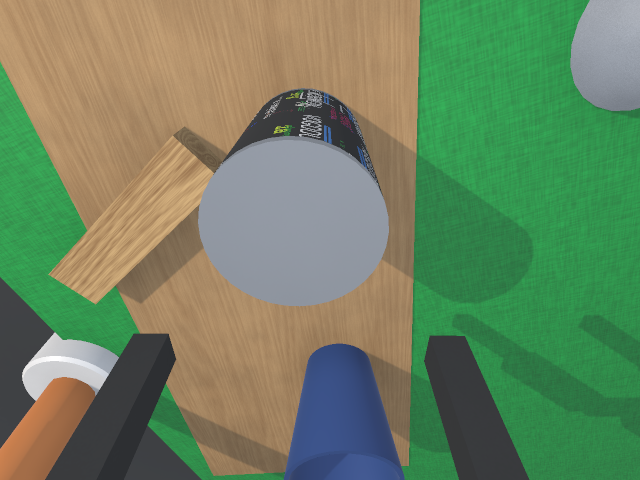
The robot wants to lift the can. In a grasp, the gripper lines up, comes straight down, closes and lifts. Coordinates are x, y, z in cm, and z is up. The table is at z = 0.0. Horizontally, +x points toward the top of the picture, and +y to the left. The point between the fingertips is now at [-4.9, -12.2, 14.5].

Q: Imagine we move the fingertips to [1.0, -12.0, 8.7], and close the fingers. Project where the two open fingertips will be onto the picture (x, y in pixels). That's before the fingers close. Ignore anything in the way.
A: [189, 125] and [408, 126]

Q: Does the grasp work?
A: No

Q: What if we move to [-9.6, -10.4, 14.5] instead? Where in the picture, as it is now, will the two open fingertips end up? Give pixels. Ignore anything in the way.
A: [153, 422] and [364, 424]

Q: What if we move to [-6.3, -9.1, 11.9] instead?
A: [129, 318] and [332, 319]

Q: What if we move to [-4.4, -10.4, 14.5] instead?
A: [117, 332] and [374, 334]

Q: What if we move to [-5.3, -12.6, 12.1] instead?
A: [206, 304] and [419, 305]
